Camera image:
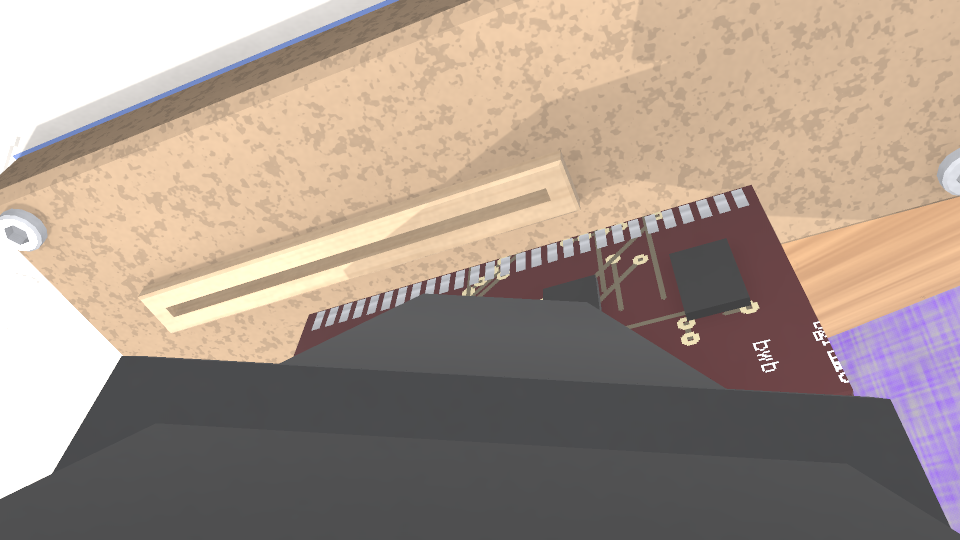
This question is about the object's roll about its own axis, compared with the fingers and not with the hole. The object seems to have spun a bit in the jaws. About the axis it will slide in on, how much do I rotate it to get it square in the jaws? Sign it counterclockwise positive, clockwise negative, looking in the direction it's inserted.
-23°
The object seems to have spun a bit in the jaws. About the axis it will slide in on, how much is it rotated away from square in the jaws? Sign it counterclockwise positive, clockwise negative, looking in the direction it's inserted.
23°
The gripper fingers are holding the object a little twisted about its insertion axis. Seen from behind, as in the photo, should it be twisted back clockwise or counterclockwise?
Clockwise
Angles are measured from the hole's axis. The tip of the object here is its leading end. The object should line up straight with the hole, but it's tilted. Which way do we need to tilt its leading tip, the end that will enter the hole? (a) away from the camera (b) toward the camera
b
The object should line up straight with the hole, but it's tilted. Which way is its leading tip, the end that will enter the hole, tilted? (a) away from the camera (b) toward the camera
a
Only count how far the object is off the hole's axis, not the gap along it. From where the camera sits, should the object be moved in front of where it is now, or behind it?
behind
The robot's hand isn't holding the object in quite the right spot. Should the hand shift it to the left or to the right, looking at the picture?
It should shift it to the left.
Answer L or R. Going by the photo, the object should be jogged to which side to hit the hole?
L
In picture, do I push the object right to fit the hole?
No
